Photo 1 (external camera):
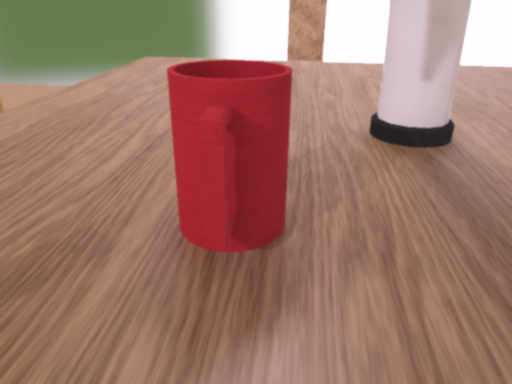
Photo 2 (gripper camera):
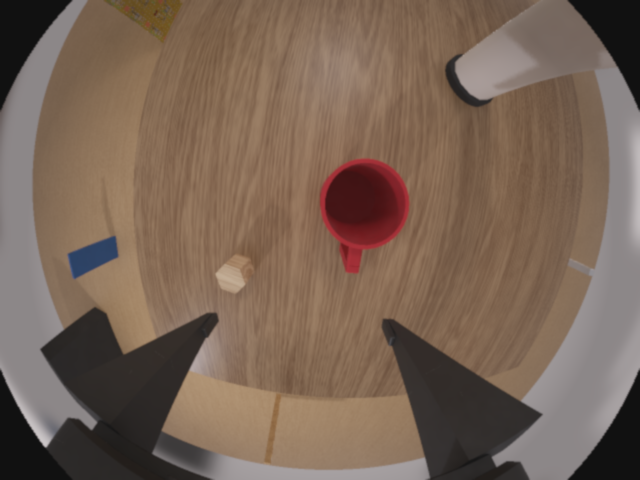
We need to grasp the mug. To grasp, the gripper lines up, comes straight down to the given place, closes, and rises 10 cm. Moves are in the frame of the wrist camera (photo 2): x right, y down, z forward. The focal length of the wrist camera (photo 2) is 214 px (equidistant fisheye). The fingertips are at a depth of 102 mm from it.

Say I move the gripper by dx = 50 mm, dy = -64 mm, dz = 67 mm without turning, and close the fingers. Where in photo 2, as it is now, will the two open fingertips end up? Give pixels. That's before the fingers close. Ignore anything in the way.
[313, 212] and [415, 215]

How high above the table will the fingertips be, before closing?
101 mm

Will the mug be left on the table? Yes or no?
No

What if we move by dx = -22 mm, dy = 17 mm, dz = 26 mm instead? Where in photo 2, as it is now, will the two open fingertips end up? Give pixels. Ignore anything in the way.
[209, 323] and [335, 333]

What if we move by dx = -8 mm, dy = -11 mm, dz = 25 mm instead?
[223, 287] and [359, 292]
